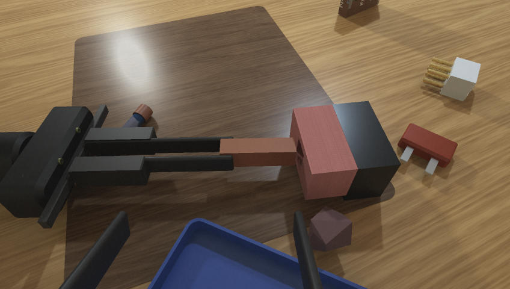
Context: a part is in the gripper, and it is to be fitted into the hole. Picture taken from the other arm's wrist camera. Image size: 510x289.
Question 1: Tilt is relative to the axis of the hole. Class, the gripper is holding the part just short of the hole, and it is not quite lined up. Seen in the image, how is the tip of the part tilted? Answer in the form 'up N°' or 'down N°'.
down 5°
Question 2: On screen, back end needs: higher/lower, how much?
Lower, 5°
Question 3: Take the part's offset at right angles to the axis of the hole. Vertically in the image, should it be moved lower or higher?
Lower
